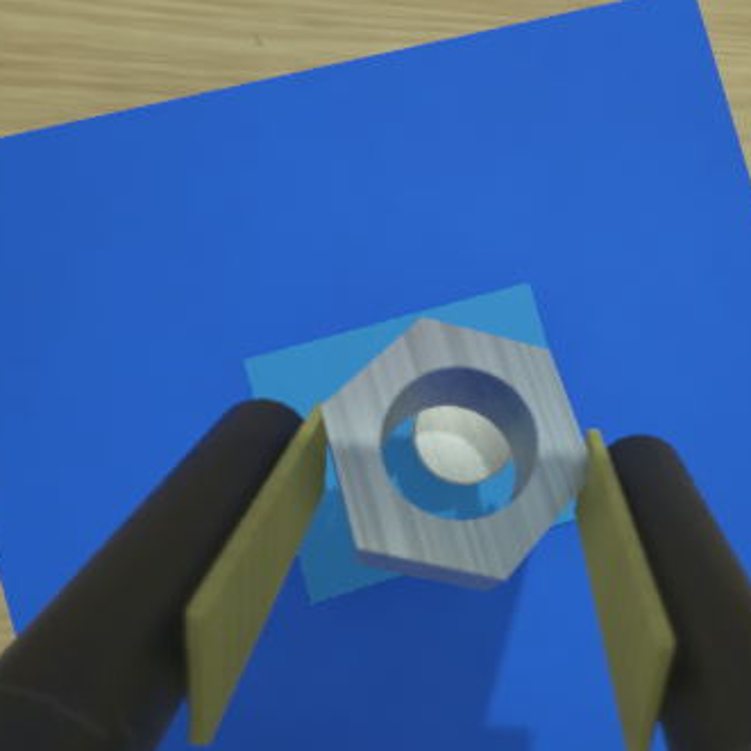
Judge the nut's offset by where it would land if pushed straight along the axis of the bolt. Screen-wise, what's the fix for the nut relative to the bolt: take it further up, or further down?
Take it further up on the screen.
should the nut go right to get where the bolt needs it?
yes
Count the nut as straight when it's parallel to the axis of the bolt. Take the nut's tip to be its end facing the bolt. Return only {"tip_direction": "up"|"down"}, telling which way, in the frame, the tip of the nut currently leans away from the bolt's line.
{"tip_direction": "down"}
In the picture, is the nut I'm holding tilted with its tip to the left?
Yes
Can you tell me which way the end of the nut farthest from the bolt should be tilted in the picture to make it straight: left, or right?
Left
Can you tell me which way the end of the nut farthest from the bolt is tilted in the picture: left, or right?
Right
